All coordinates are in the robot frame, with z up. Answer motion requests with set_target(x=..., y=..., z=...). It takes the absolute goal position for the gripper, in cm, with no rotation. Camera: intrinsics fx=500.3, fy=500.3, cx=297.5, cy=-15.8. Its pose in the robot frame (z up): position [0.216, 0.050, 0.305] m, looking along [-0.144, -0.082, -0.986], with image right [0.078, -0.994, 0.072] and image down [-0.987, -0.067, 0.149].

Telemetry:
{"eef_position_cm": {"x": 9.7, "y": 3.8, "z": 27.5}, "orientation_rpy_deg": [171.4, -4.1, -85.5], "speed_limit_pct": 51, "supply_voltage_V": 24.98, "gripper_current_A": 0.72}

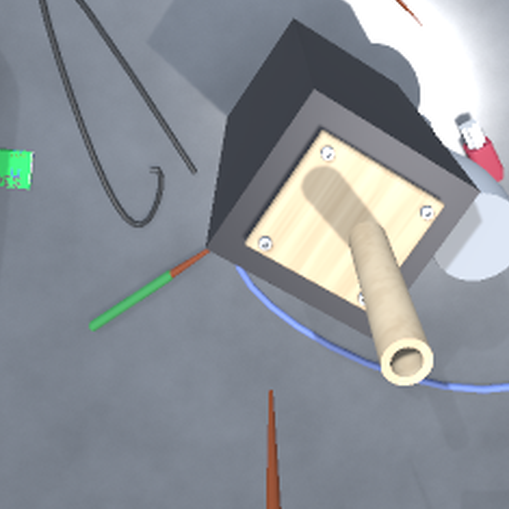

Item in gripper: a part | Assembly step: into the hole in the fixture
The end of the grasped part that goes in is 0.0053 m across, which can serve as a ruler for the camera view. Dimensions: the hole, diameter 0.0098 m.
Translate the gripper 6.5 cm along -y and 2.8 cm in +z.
set_target(x=9.7, y=-2.7, z=30.3)
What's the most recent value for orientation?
[171.4, -4.1, -85.5]
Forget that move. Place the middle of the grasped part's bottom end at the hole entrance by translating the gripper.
set_target(x=9.2, y=-0.1, z=26.2)
